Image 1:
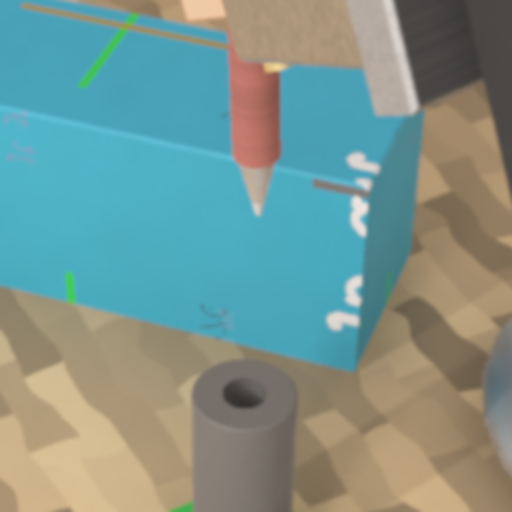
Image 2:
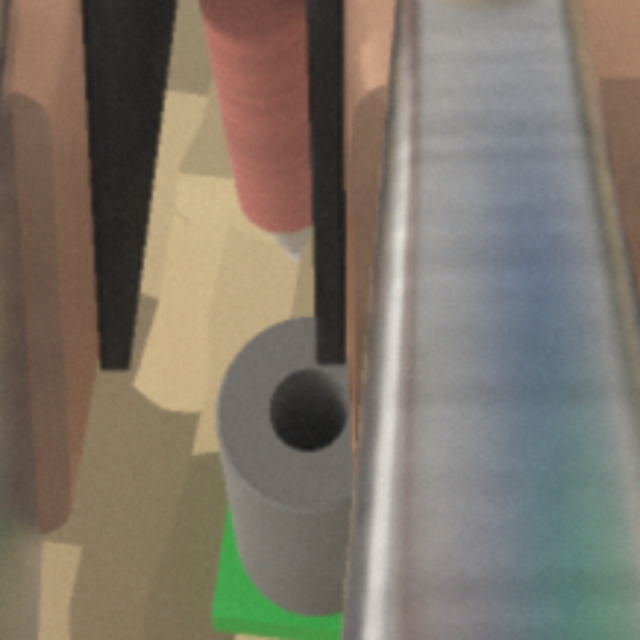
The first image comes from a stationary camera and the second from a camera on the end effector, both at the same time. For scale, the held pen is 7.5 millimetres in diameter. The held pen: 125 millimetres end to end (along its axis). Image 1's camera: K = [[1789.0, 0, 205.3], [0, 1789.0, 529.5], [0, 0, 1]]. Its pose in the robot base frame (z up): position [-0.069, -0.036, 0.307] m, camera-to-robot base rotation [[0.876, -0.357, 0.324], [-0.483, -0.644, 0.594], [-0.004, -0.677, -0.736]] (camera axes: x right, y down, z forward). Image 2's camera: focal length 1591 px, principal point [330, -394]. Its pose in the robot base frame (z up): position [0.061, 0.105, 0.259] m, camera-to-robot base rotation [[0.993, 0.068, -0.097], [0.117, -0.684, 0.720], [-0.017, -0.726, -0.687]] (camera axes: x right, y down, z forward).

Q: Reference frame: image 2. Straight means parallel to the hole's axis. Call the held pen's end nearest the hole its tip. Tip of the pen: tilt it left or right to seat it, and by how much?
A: Left by 2°
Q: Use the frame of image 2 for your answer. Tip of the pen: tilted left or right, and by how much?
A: Right by 2°
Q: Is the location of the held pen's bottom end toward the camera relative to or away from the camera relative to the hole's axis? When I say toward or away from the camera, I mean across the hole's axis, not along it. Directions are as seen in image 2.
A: toward
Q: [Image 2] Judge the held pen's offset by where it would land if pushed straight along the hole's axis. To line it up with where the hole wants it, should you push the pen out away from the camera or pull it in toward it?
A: Push out
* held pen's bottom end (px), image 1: [258, 214]
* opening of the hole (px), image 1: [244, 393]
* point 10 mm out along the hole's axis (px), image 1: [245, 351]
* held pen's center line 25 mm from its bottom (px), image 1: [254, 80]
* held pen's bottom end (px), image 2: [295, 256]
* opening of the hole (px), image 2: [308, 409]
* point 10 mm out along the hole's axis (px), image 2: [305, 370]
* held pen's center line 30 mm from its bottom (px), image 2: [265, 58]
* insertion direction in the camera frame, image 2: [0.02, 0.73, 0.69]
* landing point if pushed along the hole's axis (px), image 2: [308, 439]
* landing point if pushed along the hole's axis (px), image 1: [254, 401]
